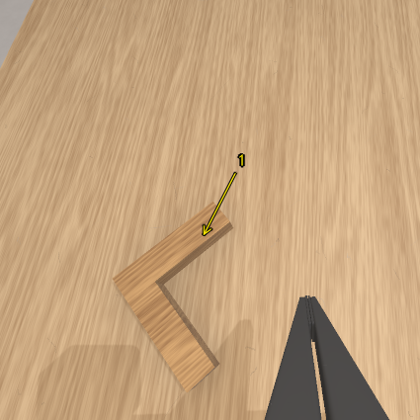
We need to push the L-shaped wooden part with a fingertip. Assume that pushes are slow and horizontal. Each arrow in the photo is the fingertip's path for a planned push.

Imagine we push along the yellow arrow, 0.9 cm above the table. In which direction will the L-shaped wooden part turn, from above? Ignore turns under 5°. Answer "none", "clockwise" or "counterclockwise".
none

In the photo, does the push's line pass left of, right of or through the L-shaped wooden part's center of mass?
Through it

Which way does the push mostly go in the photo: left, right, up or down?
down

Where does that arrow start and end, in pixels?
From (235, 173) to (203, 234)
